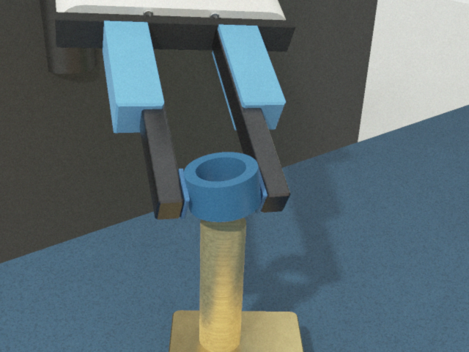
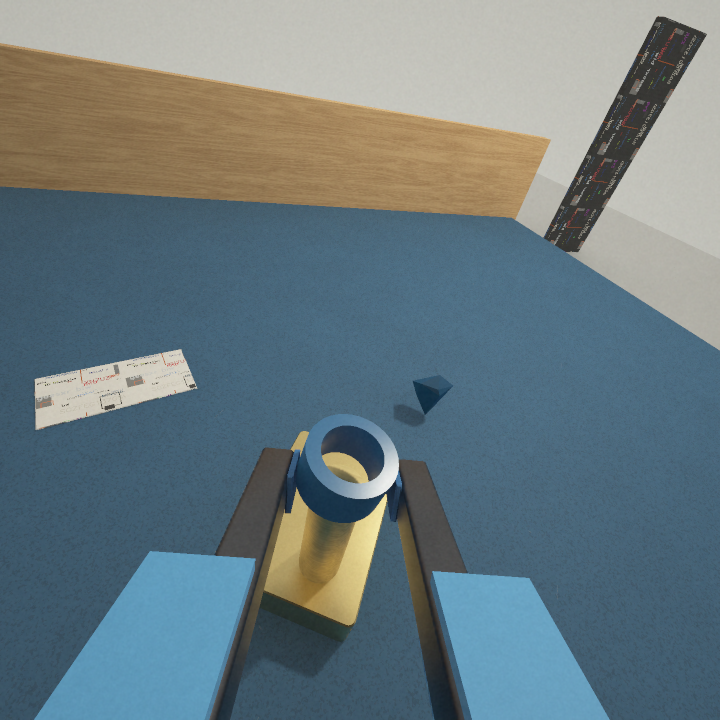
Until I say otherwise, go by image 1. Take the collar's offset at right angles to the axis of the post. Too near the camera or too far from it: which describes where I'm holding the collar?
Too far from it.

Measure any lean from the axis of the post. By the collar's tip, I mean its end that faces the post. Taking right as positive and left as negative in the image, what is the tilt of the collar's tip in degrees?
7°

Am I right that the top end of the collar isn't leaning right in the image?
Yes

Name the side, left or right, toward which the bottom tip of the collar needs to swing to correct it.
left
